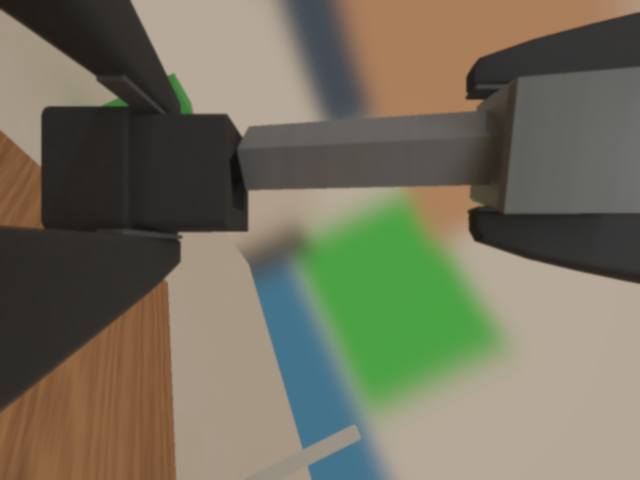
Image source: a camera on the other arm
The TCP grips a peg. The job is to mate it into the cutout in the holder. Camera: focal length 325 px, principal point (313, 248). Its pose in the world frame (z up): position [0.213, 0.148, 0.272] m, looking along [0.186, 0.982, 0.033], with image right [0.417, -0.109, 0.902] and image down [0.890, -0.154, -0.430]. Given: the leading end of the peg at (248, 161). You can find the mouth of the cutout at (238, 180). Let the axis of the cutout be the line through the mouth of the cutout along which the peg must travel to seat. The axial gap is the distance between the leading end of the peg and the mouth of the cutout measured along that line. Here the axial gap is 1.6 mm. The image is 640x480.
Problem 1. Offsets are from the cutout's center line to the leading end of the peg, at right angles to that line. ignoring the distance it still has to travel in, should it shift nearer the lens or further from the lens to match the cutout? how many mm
nearer the lens, 4.2 mm
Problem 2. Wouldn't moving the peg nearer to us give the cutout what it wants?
Yes
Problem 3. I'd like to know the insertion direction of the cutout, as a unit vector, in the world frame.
[-0.42, 0.12, -0.90]
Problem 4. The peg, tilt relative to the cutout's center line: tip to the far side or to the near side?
Far side
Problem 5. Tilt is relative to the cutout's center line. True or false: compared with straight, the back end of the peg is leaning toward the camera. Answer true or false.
true
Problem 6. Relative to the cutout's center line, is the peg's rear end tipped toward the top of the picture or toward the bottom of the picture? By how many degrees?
2° up
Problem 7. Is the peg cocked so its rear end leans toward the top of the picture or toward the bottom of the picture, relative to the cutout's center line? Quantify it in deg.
2° up
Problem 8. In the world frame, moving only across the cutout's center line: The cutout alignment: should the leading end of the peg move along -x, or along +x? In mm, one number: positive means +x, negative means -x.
4.1
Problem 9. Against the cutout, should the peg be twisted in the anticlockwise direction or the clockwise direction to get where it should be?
clockwise
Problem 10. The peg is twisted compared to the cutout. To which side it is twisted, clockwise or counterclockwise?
Counterclockwise
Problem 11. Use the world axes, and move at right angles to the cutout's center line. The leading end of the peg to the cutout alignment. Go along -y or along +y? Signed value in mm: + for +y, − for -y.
-3.8
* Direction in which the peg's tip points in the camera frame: [-0.98, -0.02, 0.21]
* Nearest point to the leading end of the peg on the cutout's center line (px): (245, 180)
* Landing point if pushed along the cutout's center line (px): (241, 161)
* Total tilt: 12°
